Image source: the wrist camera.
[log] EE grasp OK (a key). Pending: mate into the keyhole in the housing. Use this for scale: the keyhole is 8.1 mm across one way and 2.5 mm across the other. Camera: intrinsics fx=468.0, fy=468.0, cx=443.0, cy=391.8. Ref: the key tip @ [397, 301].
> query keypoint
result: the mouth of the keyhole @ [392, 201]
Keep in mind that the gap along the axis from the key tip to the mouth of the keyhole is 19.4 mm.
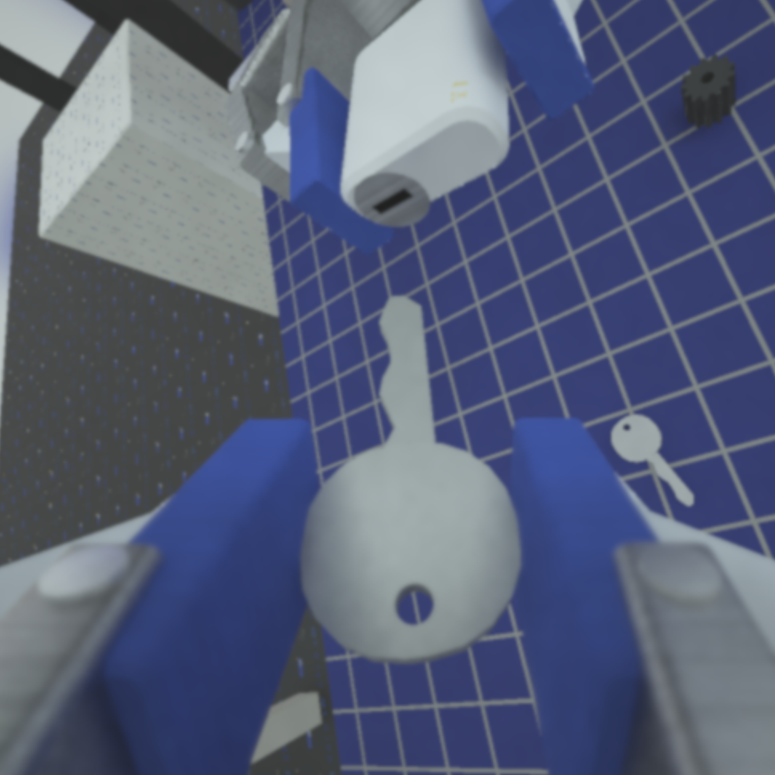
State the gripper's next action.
Swing the key's back end 4° left and 20° farther from the camera, pivoting on its tip. Roll it 36° counterclockwise, as seen from its back end. Shift the key 2.0 mm left and 1.2 mm closer to the camera. Then push it straight in.
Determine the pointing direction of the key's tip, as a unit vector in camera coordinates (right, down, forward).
[-0.10, -0.78, 0.62]
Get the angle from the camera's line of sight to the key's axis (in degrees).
40°
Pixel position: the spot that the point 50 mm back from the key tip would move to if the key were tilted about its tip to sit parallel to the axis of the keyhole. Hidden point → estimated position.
[378, 629]
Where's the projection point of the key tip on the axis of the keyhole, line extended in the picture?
[385, 296]
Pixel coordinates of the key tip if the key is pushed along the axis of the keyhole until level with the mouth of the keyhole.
[403, 207]
